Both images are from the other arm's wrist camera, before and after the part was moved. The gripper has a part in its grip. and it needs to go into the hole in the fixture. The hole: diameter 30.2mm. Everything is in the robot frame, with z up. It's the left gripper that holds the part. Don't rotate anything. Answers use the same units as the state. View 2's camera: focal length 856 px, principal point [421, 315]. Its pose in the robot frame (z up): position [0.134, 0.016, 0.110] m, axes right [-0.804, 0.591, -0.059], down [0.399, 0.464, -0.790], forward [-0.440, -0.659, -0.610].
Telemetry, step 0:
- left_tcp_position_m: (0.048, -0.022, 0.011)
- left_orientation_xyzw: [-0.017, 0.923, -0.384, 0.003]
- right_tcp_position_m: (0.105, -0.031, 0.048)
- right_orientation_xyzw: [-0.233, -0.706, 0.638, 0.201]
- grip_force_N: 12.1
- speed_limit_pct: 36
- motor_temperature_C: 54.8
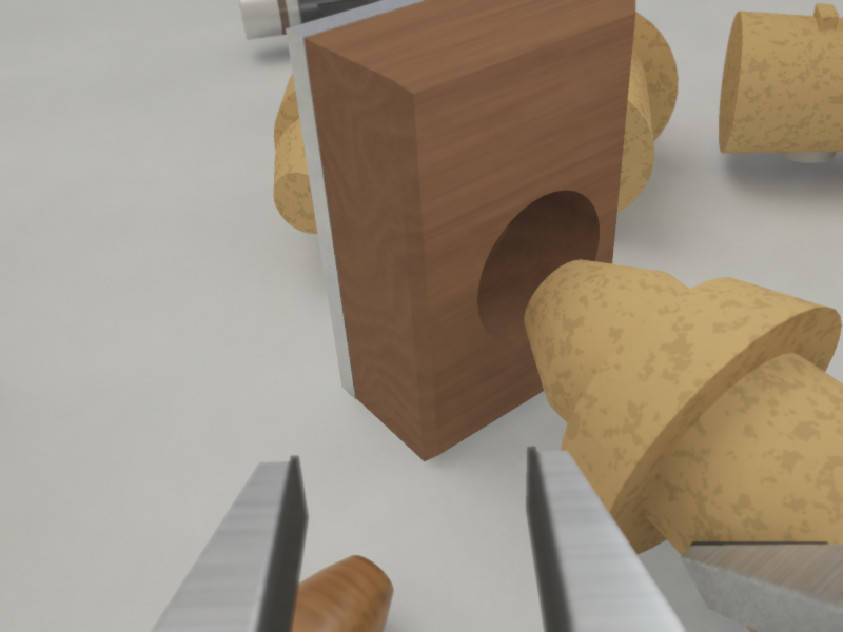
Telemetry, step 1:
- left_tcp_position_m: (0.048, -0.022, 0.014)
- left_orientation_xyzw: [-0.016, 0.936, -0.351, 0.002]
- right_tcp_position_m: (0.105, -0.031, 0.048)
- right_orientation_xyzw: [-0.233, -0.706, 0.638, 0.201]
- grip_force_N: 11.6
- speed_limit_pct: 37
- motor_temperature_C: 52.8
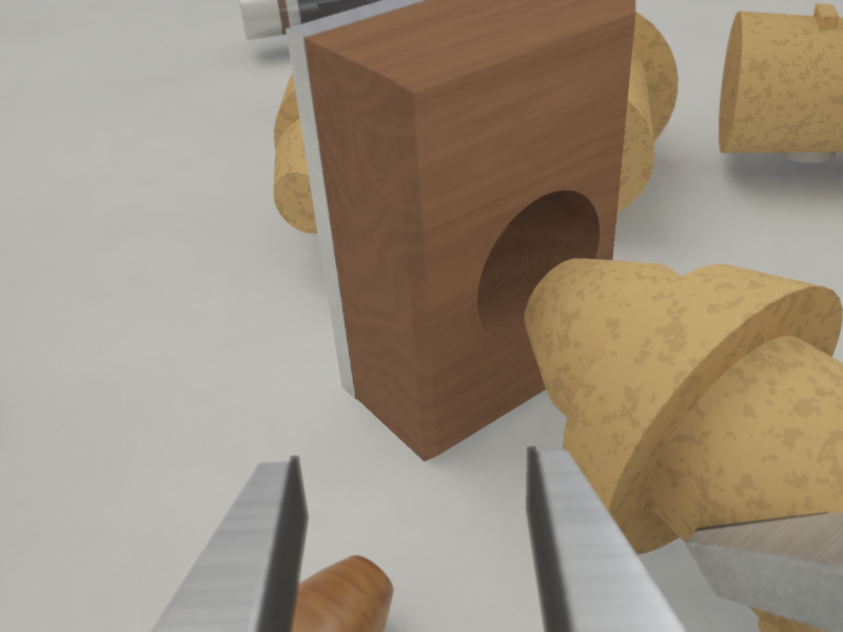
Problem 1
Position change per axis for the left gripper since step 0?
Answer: (0.000, 0.000, 0.003)

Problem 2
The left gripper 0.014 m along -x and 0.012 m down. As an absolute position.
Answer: (0.034, -0.022, 0.002)

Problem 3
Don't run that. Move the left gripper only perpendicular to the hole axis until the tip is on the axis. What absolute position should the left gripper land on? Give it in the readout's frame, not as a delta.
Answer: (0.046, -0.022, 0.016)
